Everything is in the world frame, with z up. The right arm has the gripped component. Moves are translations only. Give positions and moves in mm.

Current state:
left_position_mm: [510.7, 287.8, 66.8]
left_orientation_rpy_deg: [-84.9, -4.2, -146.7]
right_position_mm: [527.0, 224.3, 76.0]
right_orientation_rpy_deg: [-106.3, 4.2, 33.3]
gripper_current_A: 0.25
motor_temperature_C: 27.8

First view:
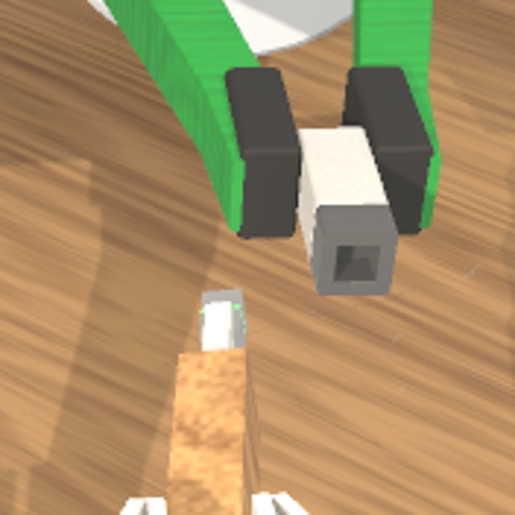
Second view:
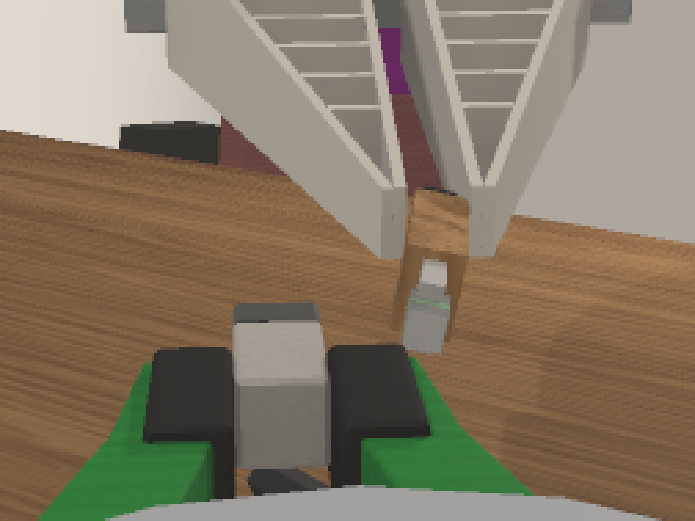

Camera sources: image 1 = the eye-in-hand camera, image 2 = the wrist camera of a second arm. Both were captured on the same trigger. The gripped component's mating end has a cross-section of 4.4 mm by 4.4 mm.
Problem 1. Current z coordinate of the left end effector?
66.8 mm
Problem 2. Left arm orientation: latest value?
[-84.9, -4.2, -146.7]
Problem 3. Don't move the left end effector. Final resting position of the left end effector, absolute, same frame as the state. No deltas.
[510.7, 287.8, 66.8]
